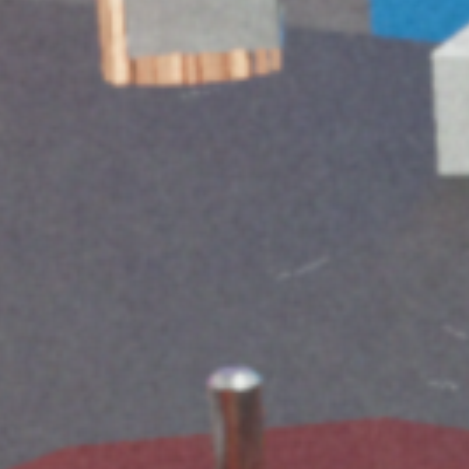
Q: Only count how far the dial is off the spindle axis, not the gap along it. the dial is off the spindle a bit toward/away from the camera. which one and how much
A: away, 4.1 mm

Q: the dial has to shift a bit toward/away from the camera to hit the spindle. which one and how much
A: toward, 4.1 mm

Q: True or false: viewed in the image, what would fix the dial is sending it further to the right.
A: True

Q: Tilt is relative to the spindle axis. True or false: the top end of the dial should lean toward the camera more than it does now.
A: True
